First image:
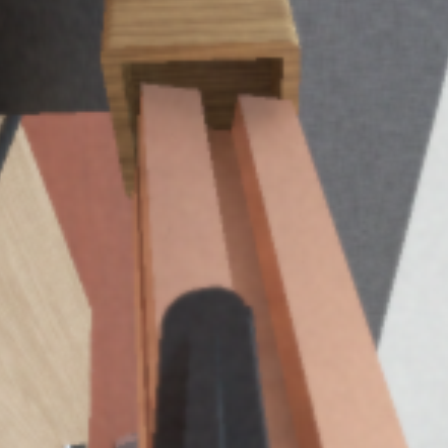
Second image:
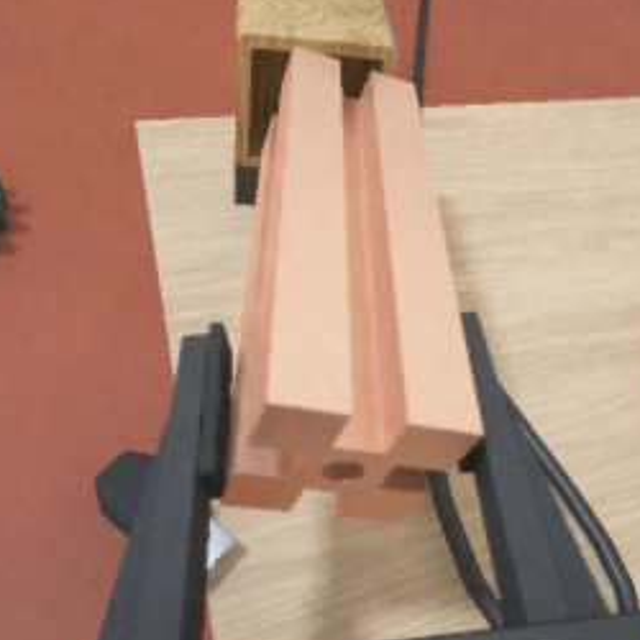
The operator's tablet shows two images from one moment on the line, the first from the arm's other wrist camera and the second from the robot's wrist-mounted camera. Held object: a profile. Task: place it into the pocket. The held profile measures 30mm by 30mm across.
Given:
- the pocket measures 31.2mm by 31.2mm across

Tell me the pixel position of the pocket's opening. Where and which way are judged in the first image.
(206, 127)
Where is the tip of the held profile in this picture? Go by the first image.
(208, 156)
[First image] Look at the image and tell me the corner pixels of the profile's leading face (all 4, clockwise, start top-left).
(142, 83), (291, 100), (264, 217), (131, 208)
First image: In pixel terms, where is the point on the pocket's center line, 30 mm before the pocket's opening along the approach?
(214, 226)
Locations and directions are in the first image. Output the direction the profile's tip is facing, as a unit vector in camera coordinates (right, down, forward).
[-0.17, -0.70, 0.69]
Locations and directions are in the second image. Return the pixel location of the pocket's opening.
(312, 110)
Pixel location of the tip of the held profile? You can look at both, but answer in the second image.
(335, 117)
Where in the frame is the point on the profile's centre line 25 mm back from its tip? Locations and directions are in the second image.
(337, 178)
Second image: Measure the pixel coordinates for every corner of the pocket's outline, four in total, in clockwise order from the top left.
(251, 47), (384, 60), (363, 162), (247, 155)
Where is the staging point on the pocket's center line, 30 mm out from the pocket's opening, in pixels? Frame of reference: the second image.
(322, 189)
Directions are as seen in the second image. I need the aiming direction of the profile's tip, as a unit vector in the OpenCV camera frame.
[-0.06, -0.71, 0.71]
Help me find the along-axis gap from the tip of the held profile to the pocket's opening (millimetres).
2.5
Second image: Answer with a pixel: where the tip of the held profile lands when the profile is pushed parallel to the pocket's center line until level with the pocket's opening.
(334, 111)
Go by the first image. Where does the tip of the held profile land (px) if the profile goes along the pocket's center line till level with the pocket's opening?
(208, 149)
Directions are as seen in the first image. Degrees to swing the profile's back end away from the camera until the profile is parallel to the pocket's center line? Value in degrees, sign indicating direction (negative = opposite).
5
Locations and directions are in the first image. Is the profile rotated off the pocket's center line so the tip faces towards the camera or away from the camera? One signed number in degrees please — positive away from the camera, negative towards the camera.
5
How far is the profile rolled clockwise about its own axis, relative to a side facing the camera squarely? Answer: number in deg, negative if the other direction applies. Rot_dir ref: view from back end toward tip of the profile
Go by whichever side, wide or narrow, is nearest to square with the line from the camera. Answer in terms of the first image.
16
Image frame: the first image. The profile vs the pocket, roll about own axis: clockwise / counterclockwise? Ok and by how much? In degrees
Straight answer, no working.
11° clockwise
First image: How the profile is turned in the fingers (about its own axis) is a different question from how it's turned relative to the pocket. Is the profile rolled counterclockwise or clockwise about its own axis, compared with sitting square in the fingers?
clockwise
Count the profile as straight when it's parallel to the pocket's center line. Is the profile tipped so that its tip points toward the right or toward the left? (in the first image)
Its tip points toward the left.
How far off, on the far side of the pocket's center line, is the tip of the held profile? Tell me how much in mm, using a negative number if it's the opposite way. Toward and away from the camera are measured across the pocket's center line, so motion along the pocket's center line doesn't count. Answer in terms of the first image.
5.6
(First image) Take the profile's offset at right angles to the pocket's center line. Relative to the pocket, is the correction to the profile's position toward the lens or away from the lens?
Toward the lens
